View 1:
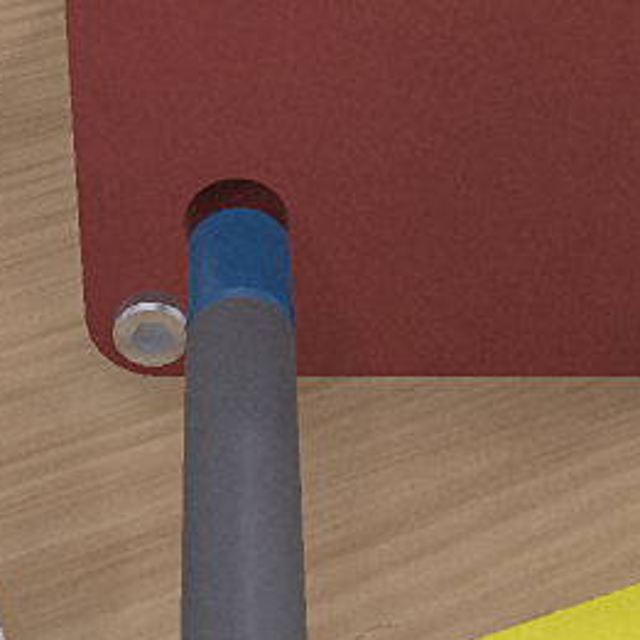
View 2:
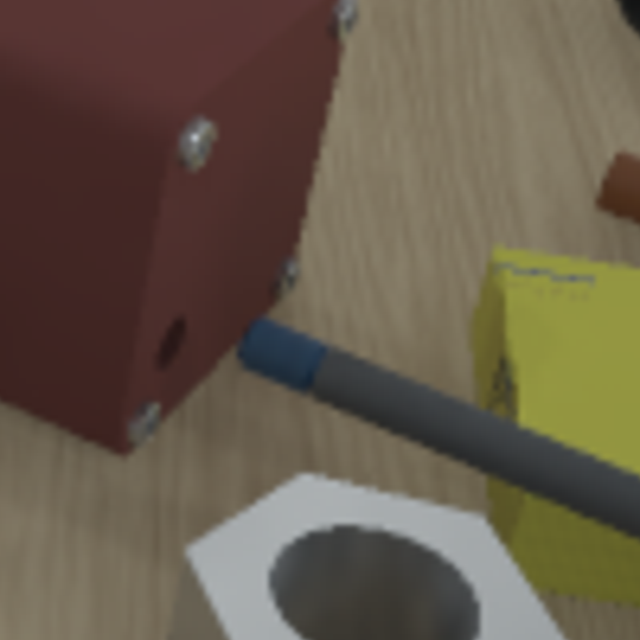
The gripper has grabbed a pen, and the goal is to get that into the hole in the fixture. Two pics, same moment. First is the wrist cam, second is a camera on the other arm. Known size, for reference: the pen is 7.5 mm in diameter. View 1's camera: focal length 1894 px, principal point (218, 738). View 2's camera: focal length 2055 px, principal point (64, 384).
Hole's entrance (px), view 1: (236, 224)
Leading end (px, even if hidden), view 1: (239, 244)
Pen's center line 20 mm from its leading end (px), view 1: (241, 426)
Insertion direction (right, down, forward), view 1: [0.00, -0.76, 0.65]
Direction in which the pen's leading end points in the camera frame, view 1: [0.00, -0.76, 0.65]
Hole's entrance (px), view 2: (171, 343)
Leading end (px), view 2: (247, 340)
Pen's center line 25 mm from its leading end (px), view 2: (420, 414)
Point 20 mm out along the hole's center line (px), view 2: (304, 400)
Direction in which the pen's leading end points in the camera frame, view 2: [-0.86, -0.39, 0.34]
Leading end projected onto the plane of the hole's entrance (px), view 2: (178, 310)
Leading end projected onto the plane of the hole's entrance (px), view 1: (238, 163)
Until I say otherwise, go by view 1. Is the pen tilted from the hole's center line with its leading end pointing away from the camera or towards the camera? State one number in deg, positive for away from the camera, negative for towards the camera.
0.0
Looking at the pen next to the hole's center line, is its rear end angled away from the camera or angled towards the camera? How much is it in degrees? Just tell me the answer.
0.0 degrees
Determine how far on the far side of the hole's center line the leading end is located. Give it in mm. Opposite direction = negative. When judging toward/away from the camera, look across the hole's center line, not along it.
-5.4
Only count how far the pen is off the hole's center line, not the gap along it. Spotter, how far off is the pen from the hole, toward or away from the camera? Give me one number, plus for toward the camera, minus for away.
+5.4 mm
